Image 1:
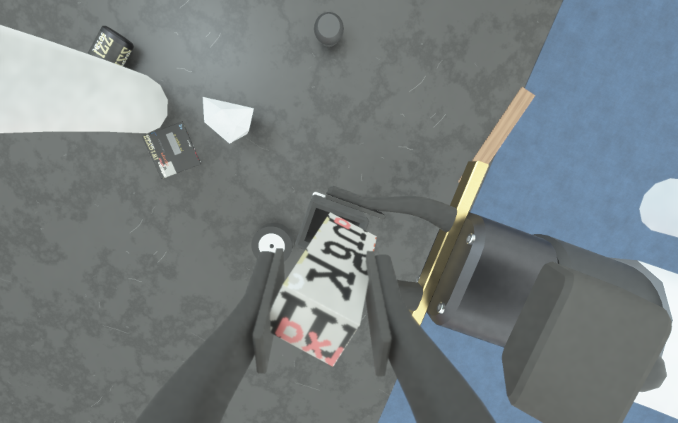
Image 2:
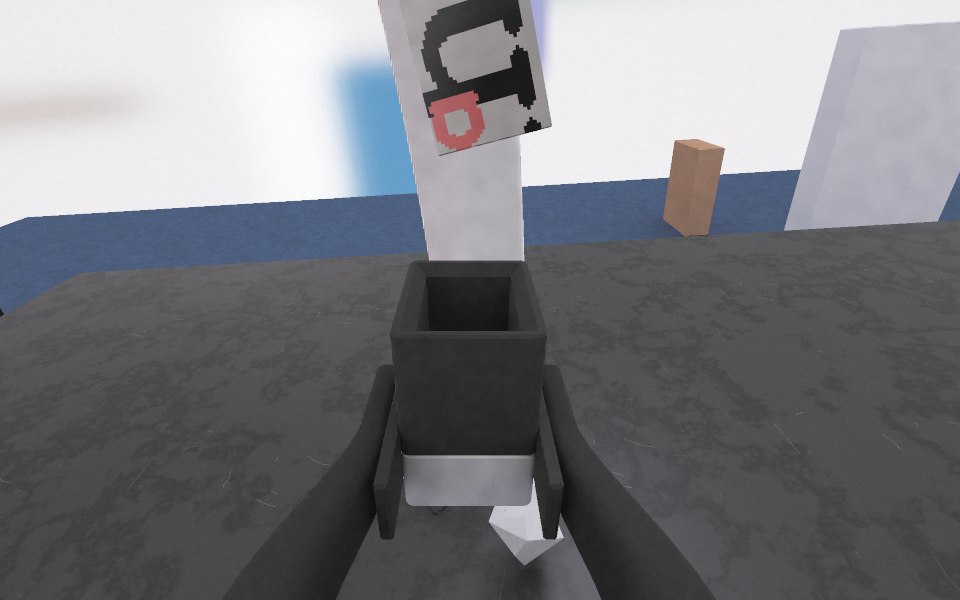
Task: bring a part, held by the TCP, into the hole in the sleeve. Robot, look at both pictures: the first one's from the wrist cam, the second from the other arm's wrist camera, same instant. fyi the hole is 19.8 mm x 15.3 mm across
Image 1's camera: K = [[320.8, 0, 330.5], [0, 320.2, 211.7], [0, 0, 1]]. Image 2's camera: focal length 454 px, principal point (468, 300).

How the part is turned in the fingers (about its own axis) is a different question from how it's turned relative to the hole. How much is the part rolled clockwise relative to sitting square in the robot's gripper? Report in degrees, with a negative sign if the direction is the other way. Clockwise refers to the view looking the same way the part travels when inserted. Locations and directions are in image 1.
23

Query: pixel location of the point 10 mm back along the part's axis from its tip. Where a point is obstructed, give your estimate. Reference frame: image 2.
(481, 56)

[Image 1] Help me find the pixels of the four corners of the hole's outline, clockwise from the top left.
(315, 208), (360, 224), (347, 257), (303, 242)

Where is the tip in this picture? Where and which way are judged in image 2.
(498, 139)

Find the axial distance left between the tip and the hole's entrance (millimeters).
23.7

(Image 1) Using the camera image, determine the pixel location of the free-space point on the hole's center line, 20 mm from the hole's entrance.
(333, 244)

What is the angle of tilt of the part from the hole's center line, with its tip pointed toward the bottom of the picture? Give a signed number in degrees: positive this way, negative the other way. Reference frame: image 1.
-10

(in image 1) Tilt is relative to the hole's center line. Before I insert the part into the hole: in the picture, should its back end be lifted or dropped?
Lifted

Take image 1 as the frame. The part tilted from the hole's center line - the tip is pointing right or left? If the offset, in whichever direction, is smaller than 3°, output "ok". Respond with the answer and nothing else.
Right

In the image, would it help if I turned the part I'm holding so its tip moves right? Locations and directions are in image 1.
No

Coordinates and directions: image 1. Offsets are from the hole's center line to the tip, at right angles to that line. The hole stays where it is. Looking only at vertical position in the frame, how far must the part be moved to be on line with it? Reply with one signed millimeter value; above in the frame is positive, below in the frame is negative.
-2.8 mm

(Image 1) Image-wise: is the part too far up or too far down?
Too far up

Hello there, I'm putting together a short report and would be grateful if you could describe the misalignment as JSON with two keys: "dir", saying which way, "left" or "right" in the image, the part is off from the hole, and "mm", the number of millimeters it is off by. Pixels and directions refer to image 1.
{"dir": "right", "mm": 3.9}

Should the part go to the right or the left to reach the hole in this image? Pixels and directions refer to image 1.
The left

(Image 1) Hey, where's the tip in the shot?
(345, 239)

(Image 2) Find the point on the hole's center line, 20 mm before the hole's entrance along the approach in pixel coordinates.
(468, 164)

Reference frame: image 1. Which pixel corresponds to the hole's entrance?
(332, 233)

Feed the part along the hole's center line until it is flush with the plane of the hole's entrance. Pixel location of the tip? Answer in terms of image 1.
(341, 226)

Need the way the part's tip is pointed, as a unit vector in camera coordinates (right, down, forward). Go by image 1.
[0.21, -0.32, 0.93]

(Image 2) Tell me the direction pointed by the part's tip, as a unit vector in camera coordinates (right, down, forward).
[0.24, 0.92, 0.32]

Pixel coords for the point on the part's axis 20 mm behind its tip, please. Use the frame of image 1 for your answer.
(333, 267)

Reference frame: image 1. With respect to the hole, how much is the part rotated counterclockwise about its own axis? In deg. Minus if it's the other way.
-6

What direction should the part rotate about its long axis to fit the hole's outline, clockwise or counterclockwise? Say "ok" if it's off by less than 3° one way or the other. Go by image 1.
Counterclockwise

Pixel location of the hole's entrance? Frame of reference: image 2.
(468, 291)

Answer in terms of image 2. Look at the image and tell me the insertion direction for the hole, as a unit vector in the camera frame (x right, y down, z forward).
[0.00, 0.88, 0.47]

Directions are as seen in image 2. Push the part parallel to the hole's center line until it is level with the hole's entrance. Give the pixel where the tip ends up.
(494, 299)

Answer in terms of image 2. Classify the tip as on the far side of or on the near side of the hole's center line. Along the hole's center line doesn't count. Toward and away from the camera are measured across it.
Near side

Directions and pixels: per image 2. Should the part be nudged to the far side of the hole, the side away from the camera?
Yes
